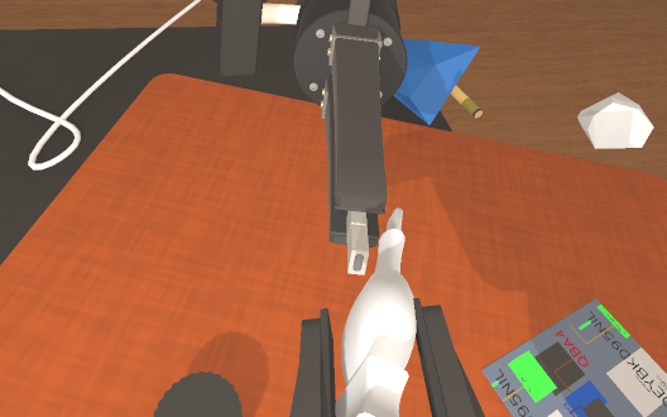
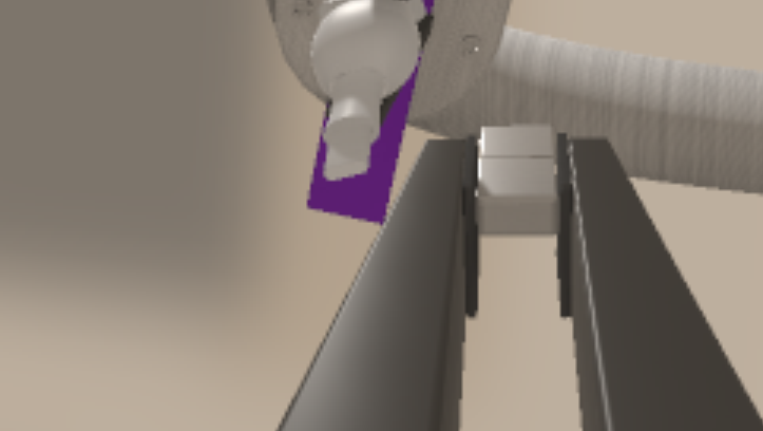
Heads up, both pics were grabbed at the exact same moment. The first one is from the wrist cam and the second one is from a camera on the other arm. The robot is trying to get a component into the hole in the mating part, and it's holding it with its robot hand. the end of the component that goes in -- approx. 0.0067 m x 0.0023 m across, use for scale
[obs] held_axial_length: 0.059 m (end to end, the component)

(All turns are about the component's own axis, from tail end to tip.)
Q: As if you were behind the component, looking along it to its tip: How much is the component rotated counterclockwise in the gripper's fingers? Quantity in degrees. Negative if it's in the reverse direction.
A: -30

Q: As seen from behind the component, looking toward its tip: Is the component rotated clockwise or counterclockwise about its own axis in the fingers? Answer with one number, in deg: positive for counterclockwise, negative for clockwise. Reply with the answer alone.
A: -30

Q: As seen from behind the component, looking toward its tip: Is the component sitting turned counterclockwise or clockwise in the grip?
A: clockwise

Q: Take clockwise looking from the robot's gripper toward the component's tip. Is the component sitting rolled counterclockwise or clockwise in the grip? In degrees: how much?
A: clockwise, 30°
